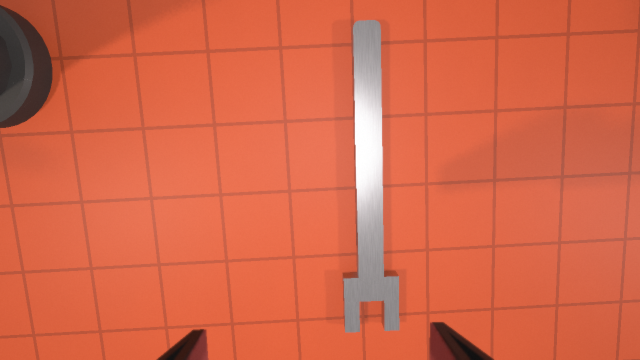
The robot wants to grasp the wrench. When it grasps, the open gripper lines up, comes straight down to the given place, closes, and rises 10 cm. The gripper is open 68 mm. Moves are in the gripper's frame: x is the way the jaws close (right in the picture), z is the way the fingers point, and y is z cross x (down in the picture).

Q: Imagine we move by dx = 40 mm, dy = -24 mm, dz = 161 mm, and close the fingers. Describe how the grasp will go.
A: It's held firmly, and lifts cleanly.

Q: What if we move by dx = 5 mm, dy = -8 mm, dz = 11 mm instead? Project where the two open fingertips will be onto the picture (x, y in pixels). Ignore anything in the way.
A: (232, 310) and (434, 304)

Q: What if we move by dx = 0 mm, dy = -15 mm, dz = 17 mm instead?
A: (220, 281) and (413, 275)

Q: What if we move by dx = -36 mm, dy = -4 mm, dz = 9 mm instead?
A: (106, 327) and (312, 320)
